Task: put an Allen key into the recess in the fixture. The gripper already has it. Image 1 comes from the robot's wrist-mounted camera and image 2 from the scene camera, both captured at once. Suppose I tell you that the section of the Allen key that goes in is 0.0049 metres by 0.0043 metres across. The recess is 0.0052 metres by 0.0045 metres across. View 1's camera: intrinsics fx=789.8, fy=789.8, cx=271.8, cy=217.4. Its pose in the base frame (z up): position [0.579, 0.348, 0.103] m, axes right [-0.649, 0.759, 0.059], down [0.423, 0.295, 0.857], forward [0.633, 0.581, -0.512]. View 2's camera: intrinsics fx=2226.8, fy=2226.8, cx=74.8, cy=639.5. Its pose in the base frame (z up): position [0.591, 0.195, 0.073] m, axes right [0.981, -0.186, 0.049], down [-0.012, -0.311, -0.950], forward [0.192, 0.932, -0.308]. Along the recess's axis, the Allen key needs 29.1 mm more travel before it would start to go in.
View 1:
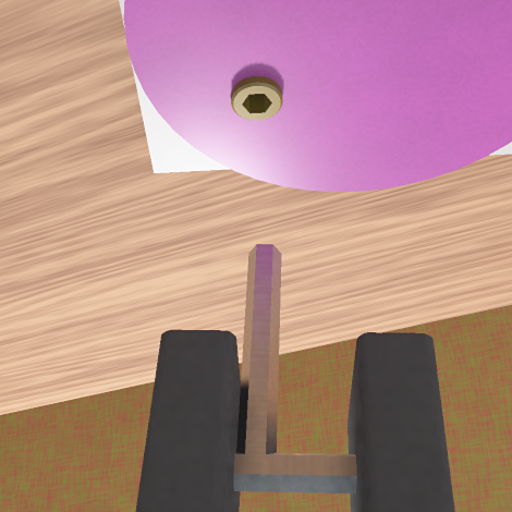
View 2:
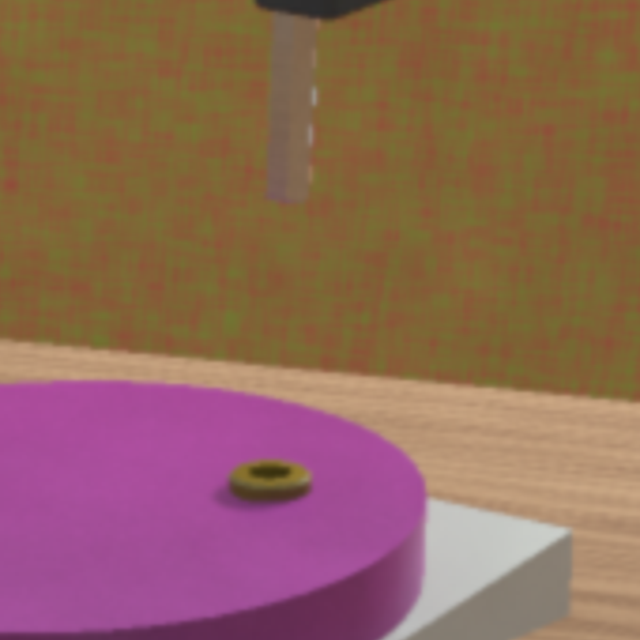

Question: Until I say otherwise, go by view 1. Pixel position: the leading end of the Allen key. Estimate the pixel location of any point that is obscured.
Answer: [265, 251]
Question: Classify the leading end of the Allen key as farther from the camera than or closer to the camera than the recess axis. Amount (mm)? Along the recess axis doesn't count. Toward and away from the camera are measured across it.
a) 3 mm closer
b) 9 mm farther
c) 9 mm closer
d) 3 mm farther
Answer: d
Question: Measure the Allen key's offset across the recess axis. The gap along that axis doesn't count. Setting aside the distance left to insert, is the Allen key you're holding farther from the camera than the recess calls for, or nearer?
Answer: Farther
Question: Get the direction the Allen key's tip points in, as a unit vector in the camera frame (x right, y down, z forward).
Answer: [0.03, -0.74, 0.67]
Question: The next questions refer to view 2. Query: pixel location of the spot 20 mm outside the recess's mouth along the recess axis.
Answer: [271, 288]
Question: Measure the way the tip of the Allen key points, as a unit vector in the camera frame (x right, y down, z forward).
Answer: [0.01, 0.87, 0.50]
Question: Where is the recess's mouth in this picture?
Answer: [270, 472]
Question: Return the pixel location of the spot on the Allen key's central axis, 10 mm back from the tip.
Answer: [291, 99]
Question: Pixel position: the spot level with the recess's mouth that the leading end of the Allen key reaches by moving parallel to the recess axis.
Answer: [285, 465]
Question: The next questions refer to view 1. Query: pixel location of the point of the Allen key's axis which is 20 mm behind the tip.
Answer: [260, 368]
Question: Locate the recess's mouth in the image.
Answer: [257, 103]
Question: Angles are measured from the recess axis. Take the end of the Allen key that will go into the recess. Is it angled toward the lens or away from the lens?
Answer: Away from the lens
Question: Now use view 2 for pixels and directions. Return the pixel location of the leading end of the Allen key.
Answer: [287, 196]
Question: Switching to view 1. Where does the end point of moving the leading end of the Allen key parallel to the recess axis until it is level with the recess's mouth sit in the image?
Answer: [256, 115]
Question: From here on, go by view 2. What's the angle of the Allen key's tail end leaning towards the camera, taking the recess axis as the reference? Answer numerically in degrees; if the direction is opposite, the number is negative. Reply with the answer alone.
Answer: 6
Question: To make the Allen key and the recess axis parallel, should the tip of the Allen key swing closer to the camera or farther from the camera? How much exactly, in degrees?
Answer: 6 degrees closer
